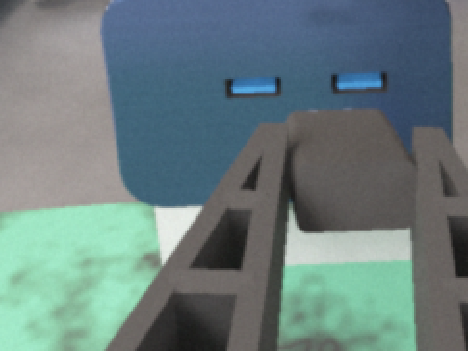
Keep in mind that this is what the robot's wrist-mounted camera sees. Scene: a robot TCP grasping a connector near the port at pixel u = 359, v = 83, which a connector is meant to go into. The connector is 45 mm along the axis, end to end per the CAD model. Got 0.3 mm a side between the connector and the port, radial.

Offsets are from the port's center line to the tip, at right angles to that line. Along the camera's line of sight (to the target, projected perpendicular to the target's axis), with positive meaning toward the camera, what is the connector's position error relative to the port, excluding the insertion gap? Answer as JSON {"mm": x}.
{"mm": 5.3}
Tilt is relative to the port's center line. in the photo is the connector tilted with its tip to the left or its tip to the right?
left
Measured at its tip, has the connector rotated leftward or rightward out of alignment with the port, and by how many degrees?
Leftward, 5°
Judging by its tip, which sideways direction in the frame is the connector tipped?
Left
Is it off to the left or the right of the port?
left
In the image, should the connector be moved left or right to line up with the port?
Right
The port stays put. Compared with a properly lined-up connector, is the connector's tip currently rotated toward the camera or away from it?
The tip is rotated 20° away from the camera.
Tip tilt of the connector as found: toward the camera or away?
As found, the tip is tilted 20° away from the camera.
